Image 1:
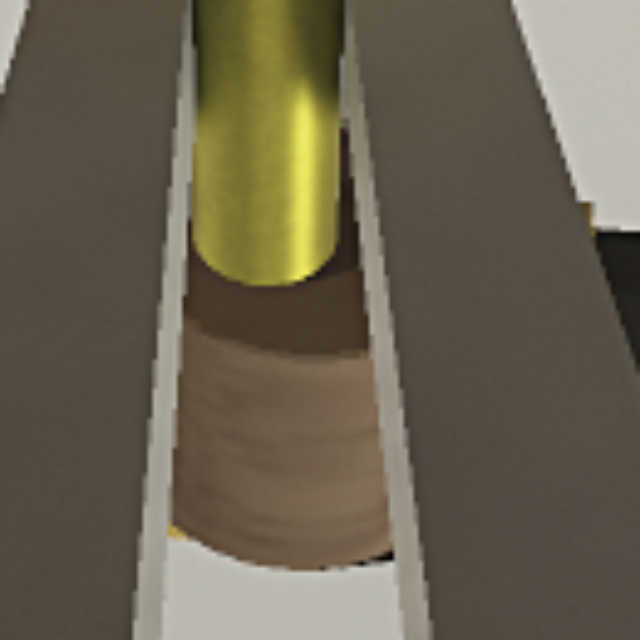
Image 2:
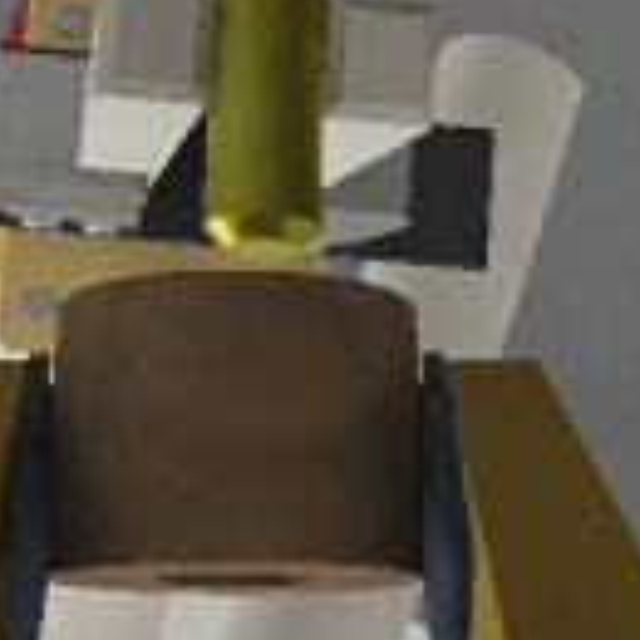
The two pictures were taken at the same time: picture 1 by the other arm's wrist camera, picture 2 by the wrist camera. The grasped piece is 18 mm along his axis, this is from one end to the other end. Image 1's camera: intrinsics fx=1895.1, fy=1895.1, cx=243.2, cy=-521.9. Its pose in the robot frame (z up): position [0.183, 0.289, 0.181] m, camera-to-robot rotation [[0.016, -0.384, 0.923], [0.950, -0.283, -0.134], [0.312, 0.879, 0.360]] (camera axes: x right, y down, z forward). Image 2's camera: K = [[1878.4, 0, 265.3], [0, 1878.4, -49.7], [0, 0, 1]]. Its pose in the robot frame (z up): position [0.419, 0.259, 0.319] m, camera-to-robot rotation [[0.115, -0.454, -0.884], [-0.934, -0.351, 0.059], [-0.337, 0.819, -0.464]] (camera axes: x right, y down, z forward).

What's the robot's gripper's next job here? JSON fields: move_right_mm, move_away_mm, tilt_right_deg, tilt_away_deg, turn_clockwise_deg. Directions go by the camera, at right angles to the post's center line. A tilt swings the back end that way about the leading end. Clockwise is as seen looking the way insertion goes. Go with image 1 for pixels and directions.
{"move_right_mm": -2.7, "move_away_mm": -11.7, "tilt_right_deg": 1, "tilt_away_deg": 1, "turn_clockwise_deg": 0}
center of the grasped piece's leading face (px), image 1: [304, 223]
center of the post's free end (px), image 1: [264, 252]
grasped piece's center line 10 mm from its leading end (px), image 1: [297, 335]
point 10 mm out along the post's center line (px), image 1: [262, 373]
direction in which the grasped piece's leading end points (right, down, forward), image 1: [0.04, -0.95, -0.32]
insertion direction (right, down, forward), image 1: [0.01, -0.94, -0.33]
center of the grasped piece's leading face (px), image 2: [237, 311]
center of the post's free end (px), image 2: [262, 249]
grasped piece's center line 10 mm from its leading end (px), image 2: [236, 454]
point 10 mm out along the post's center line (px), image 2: [258, 377]
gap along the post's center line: 7.8 mm
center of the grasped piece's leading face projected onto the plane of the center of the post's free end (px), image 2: [240, 205]
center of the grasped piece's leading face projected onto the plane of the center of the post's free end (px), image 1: [306, 134]
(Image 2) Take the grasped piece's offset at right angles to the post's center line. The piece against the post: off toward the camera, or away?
toward the camera
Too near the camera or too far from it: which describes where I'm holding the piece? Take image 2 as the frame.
Too near the camera.
